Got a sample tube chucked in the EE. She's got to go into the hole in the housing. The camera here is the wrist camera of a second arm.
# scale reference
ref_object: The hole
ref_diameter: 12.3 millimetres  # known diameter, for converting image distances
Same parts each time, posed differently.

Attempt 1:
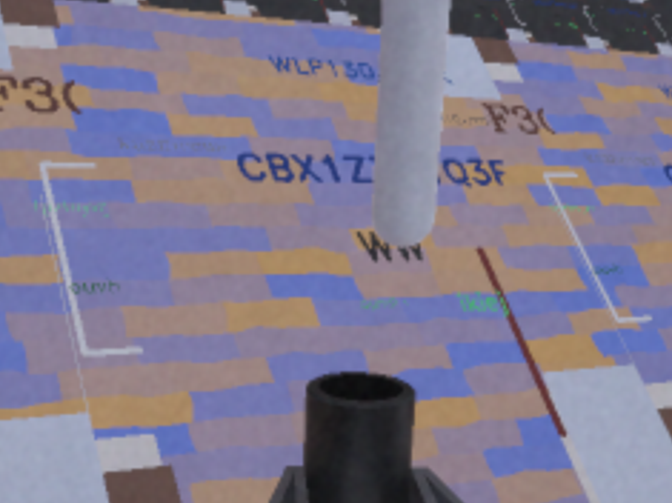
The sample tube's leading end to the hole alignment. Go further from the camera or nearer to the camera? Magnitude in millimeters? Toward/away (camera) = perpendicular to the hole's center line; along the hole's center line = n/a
Nearer, 2.1 mm
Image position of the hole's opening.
(360, 387)

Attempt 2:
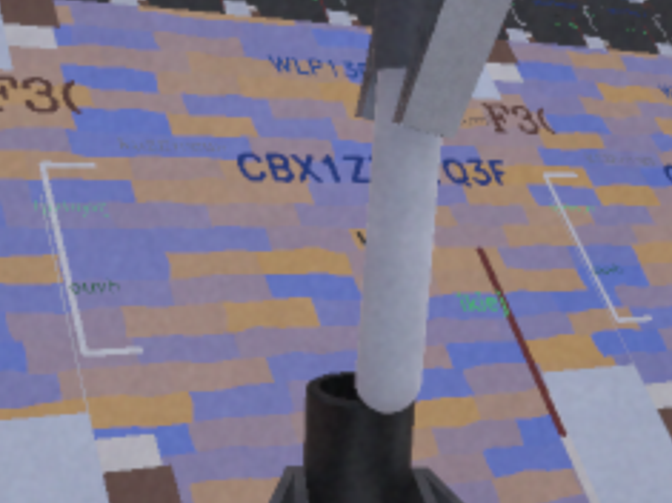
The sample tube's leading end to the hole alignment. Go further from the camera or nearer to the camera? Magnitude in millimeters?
Further, 10.7 mm
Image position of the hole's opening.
(360, 387)

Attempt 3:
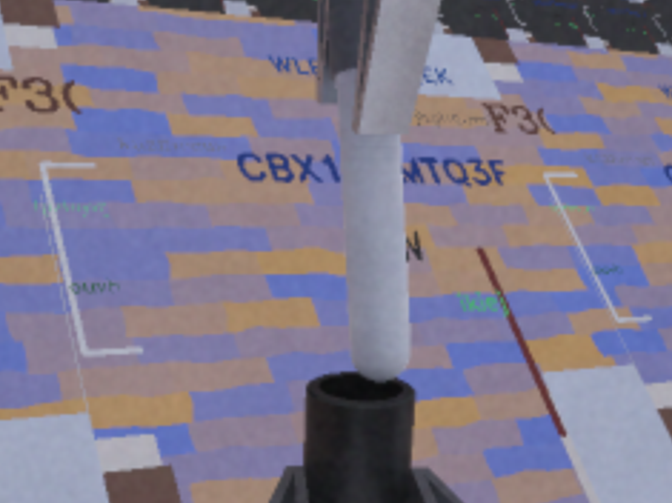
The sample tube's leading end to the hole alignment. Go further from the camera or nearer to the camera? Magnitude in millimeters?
Nearer, 0.9 mm
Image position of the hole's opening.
(360, 387)

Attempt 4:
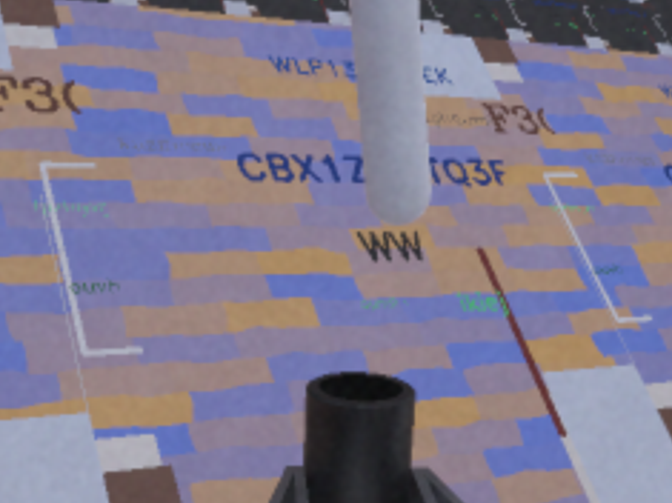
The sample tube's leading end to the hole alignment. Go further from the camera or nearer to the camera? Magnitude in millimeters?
Further, 2.0 mm
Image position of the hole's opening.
(360, 387)

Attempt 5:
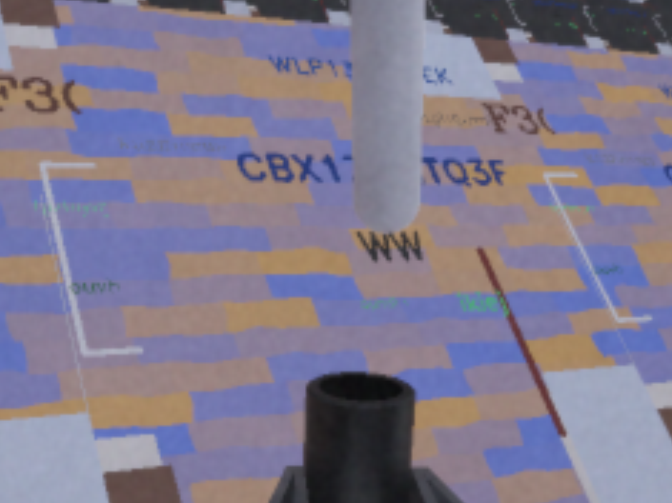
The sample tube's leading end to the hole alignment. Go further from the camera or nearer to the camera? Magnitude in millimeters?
Further, 5.1 mm
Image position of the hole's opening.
(360, 387)

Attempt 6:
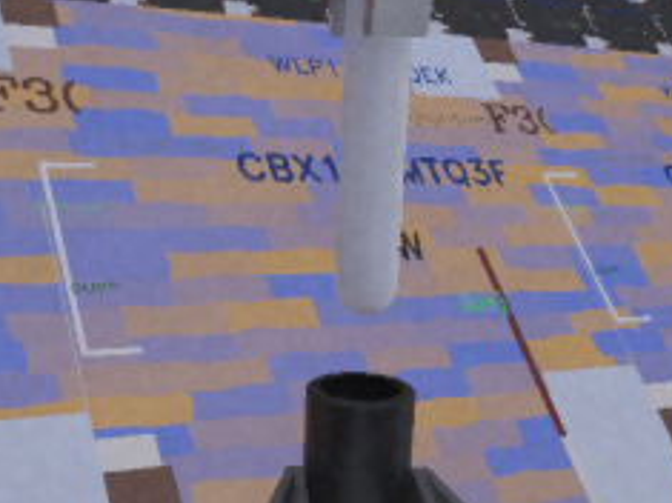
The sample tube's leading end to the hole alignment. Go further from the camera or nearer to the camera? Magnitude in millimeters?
0.0 mm
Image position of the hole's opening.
(360, 387)

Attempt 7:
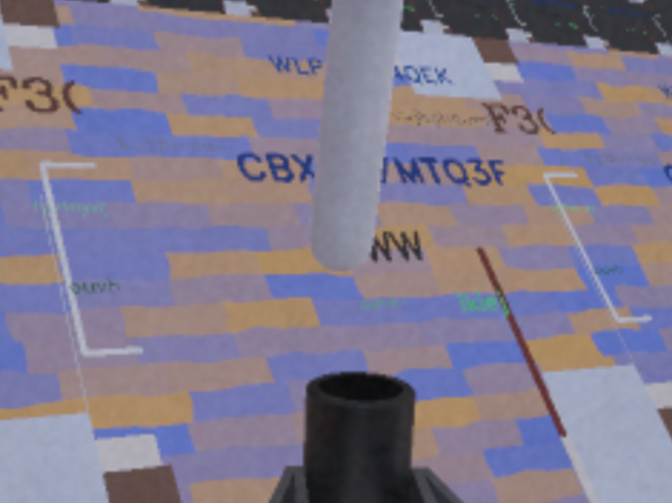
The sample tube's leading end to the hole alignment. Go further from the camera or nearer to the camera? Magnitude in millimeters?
Further, 1.8 mm
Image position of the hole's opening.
(360, 387)

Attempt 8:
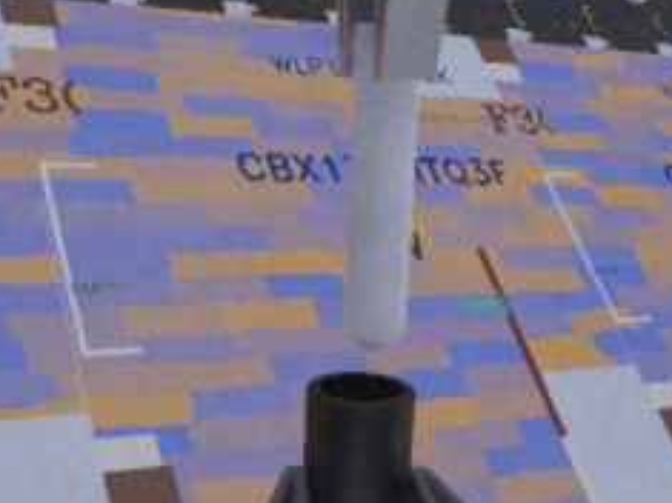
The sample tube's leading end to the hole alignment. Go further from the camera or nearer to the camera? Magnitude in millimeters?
Nearer, 0.7 mm
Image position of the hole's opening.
(360, 387)
